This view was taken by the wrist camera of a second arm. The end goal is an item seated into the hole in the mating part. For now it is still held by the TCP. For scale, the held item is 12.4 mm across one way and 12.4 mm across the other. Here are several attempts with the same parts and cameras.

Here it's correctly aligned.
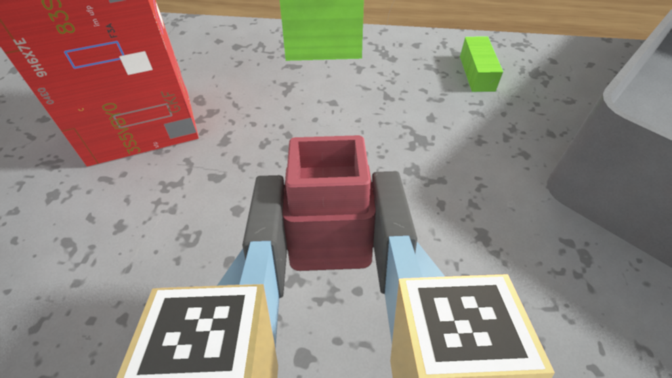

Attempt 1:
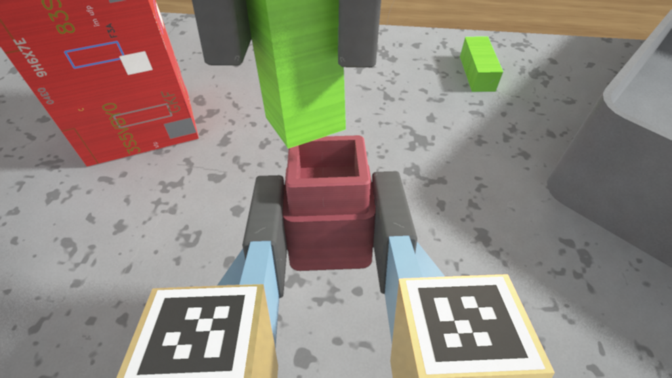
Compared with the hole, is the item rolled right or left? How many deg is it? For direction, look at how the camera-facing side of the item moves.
Right, 25°
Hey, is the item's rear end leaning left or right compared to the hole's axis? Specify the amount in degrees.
Left, 2°
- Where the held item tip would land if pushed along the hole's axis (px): (307, 153)
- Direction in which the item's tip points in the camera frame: [0.04, 0.75, 0.66]

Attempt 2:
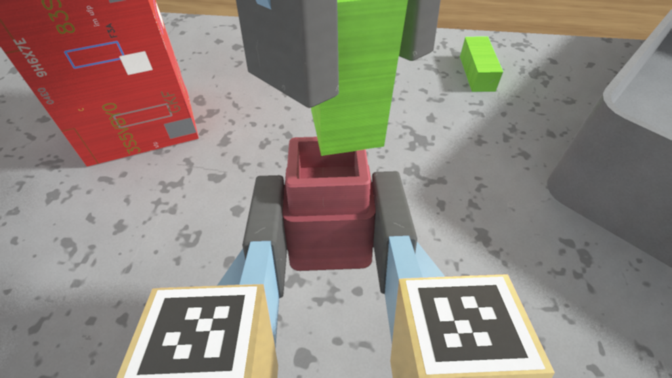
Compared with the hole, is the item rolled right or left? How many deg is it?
Right, 9°
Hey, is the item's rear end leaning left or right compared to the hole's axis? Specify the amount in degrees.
Right, 1°
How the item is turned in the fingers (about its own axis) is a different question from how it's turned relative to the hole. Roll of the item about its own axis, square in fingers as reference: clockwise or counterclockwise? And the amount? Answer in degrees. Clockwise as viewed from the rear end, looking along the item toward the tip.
Clockwise, 30°
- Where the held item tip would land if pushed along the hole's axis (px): (346, 157)
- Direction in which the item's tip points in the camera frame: [-0.02, 0.59, 0.80]

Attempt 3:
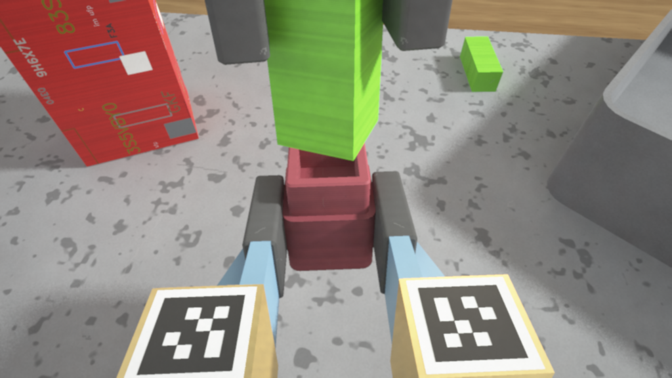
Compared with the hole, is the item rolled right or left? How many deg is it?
Left, 23°
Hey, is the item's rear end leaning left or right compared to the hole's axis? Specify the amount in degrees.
0°
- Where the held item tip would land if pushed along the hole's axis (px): (331, 205)
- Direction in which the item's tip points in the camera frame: [0.01, 0.78, 0.63]
